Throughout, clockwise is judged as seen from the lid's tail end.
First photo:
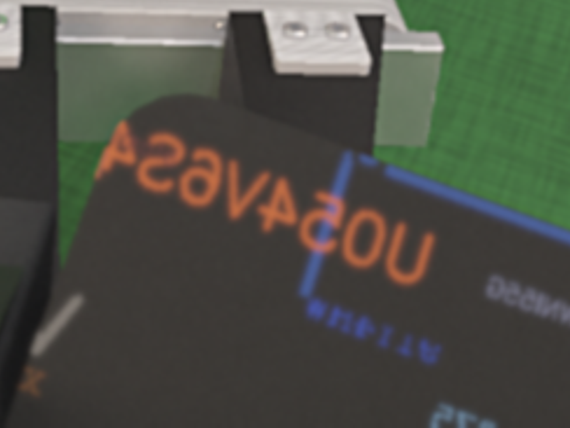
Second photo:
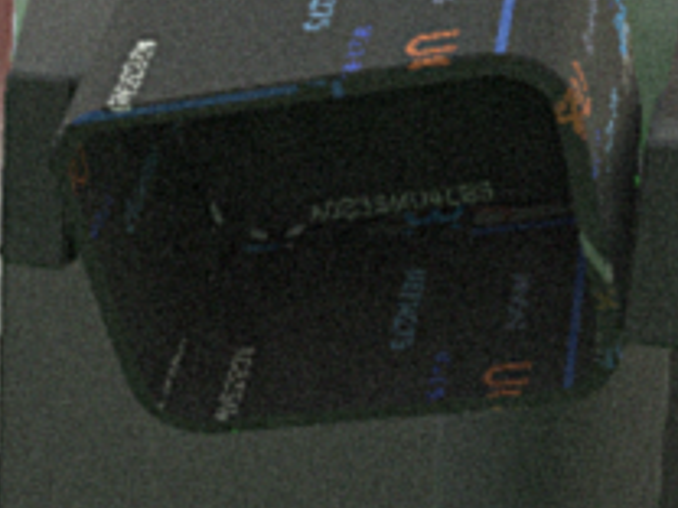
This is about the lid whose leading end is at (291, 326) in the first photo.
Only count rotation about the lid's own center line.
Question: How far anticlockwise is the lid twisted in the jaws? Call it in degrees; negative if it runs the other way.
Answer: -14

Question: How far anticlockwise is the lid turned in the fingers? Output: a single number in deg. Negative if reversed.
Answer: -14
